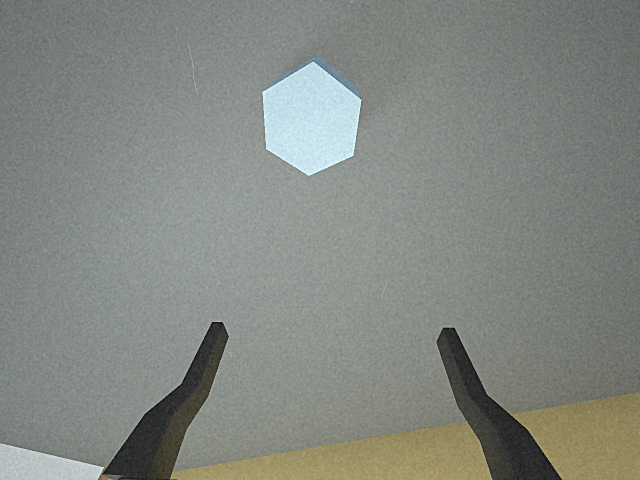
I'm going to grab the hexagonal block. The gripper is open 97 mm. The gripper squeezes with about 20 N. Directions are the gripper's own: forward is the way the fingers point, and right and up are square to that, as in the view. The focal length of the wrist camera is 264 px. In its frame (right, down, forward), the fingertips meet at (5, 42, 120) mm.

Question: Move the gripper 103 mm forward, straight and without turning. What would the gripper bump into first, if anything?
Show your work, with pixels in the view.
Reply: Path of the gripper's tip: (330, 332) to (332, 211)
Height above the table: 123 mm to 20 mm
Nothing is in the way.
Answer: Nothing

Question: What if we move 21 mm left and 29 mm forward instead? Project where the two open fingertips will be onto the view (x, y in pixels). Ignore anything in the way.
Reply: (204, 282) and (381, 285)

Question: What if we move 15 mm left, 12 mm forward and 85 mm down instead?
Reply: (239, 383) and (378, 388)
